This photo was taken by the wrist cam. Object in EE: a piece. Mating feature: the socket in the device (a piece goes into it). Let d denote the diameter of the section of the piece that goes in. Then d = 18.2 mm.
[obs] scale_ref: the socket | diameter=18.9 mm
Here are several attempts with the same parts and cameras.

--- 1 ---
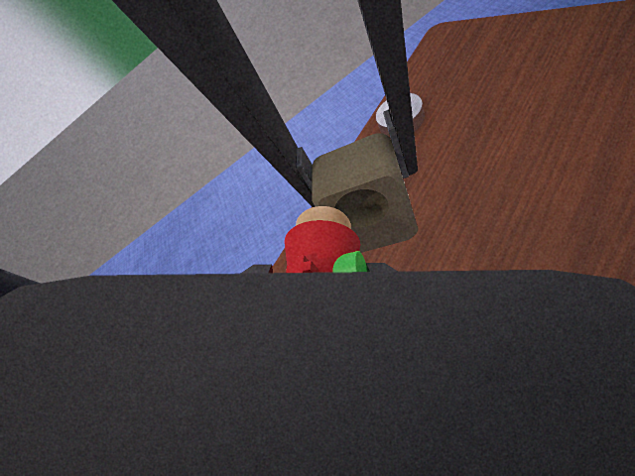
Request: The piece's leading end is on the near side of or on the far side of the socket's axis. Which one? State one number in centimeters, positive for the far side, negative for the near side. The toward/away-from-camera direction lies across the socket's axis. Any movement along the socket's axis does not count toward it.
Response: -0.21
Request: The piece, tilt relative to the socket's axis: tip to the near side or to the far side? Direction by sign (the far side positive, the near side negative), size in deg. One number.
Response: -1
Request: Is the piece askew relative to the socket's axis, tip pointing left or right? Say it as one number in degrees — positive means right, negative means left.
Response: 4

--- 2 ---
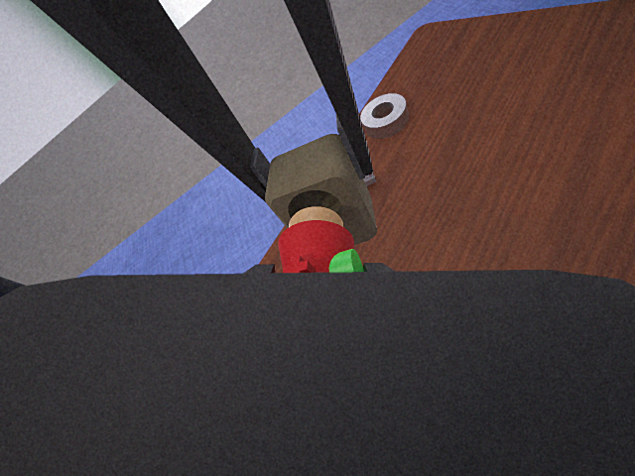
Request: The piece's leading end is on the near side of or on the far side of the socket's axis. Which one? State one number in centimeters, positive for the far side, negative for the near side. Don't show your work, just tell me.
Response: 0.02
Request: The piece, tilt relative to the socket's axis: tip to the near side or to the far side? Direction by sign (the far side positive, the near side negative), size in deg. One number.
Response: 0
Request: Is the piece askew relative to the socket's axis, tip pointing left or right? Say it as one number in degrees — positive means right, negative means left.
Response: 0

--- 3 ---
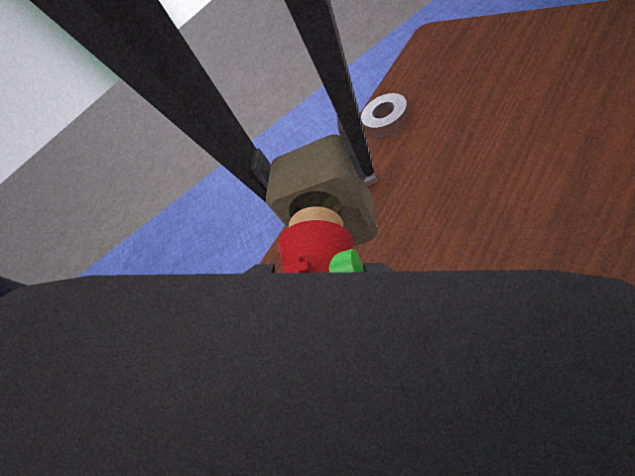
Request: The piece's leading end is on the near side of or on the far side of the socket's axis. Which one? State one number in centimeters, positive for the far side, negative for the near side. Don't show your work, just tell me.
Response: 0.00
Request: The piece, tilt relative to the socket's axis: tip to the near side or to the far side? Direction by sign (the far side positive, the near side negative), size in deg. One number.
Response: 0
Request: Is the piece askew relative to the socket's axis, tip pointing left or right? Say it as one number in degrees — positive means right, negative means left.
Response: 0

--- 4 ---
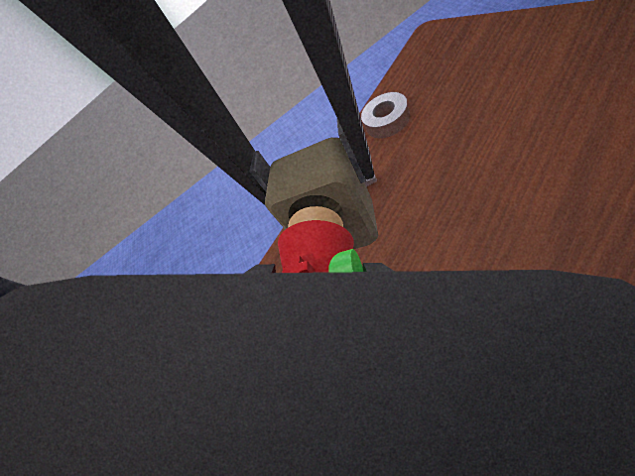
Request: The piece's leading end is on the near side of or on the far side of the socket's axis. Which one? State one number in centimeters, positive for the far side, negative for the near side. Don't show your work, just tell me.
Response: -0.01
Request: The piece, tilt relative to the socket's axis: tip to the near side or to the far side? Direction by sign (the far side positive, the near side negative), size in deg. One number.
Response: 0
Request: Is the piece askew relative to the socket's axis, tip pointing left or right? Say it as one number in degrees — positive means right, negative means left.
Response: 0

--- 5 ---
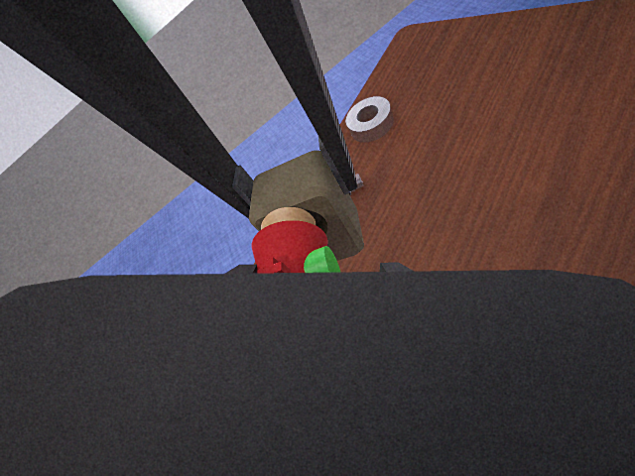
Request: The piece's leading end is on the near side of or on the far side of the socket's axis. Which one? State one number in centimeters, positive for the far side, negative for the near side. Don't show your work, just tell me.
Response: -0.26
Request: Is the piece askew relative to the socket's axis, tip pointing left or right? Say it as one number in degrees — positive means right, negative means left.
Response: -4

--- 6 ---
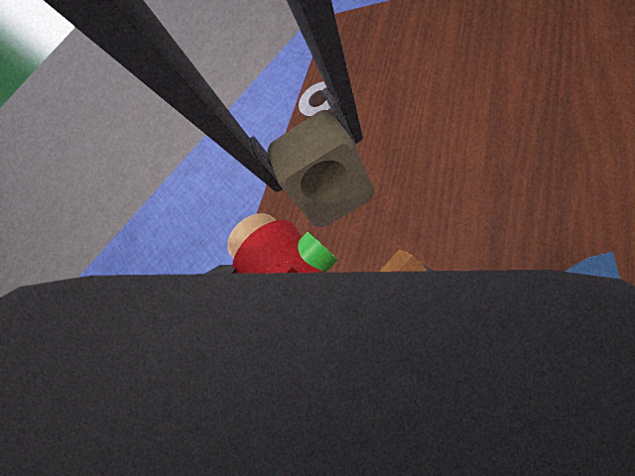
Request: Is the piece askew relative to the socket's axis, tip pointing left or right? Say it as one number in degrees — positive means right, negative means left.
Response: -22

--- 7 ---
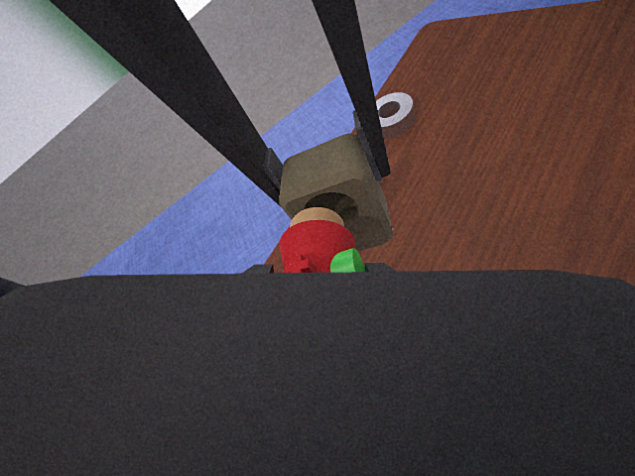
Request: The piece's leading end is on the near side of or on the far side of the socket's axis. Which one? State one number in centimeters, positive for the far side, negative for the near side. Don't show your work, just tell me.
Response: 0.25
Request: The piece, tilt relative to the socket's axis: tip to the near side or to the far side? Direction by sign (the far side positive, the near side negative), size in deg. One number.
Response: 2
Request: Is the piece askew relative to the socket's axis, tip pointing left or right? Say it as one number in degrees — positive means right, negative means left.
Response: 0

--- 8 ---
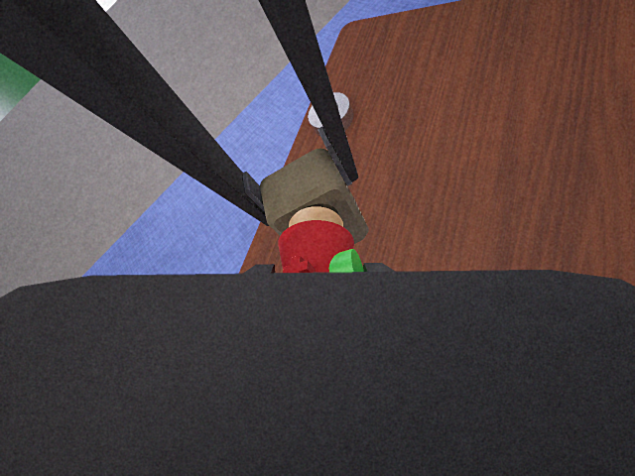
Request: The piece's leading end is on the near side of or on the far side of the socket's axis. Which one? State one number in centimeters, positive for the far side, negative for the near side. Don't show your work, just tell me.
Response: -0.76
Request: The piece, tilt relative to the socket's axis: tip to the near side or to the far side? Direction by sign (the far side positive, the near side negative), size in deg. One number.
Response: 3
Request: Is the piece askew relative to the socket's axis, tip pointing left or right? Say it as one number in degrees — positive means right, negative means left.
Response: 14
